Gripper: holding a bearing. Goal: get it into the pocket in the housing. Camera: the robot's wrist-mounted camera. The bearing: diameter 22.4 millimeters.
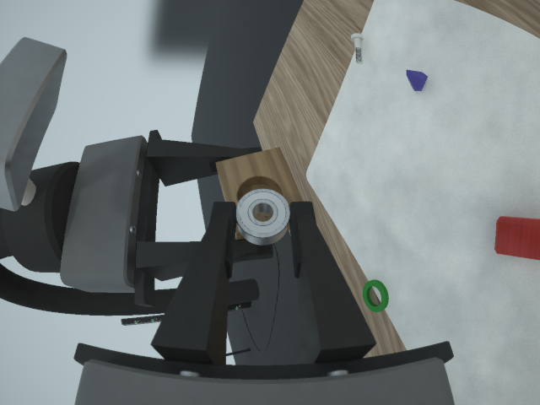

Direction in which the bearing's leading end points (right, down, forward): [-0.02, 0.46, 0.89]
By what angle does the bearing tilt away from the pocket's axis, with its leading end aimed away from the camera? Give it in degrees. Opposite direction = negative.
-1
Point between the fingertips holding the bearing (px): (262,210)
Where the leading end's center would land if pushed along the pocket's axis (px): (261,230)
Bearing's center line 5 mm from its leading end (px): (262,215)
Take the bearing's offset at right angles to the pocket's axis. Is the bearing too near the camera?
Yes
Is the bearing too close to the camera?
Yes.
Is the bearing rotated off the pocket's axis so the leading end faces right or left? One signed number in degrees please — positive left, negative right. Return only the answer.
-2
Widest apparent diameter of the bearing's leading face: 51 px
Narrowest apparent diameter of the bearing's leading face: 47 px
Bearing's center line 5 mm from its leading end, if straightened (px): (263,216)
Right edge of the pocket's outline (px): (282,197)
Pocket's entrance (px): (260,195)
